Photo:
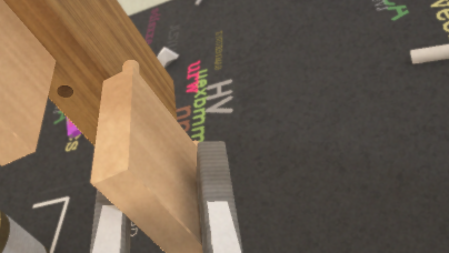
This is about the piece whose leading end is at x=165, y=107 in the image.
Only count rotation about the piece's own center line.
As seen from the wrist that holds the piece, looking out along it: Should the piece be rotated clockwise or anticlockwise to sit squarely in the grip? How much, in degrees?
clockwise, 30°
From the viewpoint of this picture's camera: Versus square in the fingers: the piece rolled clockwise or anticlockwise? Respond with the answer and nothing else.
anticlockwise
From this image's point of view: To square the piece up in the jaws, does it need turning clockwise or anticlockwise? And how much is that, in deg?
clockwise, 30°
